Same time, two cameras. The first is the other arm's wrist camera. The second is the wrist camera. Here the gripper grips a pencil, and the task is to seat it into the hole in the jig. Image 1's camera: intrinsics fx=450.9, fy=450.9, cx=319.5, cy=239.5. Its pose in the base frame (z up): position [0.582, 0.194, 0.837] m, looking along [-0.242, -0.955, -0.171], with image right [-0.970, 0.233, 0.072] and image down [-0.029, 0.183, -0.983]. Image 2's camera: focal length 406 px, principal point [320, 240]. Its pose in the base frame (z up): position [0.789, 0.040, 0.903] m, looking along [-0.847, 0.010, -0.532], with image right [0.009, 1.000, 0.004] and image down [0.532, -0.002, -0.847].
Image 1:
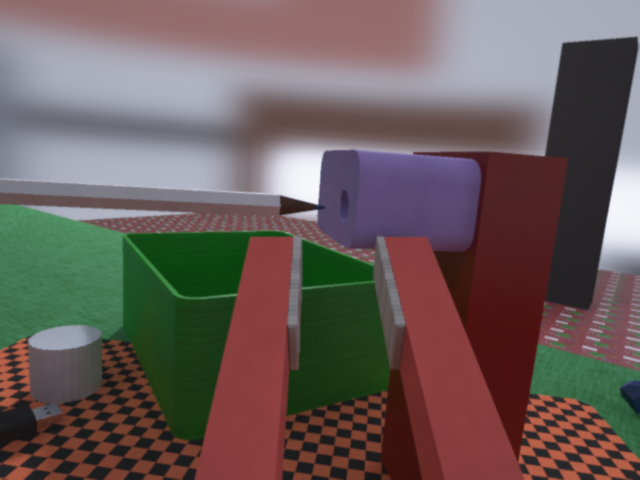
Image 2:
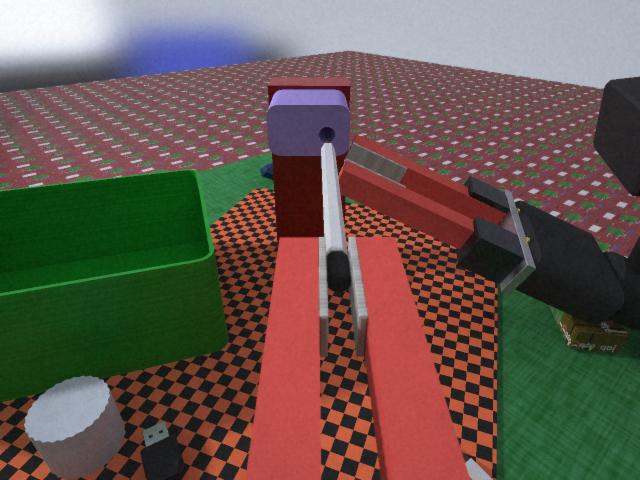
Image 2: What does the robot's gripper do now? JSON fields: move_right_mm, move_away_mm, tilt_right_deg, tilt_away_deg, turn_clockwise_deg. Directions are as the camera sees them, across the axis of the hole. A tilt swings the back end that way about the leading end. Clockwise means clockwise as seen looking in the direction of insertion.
{"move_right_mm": 0.1, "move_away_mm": -0.9, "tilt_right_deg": 0, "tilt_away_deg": 0, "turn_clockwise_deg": 0}

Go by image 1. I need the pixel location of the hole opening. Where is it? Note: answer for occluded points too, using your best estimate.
[343, 205]

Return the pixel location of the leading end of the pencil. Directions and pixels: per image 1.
[325, 207]

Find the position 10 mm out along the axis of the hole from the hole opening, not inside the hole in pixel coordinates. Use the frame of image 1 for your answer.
[315, 204]

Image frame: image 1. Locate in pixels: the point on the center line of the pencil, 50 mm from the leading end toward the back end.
[169, 199]

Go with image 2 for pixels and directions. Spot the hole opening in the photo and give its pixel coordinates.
[326, 135]

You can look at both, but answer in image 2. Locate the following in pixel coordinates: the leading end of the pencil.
[327, 140]

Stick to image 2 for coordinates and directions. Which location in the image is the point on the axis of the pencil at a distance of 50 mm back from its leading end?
[329, 171]

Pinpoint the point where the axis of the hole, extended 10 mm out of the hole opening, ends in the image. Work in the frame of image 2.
[327, 140]

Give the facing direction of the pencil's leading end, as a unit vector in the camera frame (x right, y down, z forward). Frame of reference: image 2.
[-0.01, -0.53, 0.85]

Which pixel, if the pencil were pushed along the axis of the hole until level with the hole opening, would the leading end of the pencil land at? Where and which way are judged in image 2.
[326, 136]

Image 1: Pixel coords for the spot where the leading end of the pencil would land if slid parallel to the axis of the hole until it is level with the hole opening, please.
[343, 208]
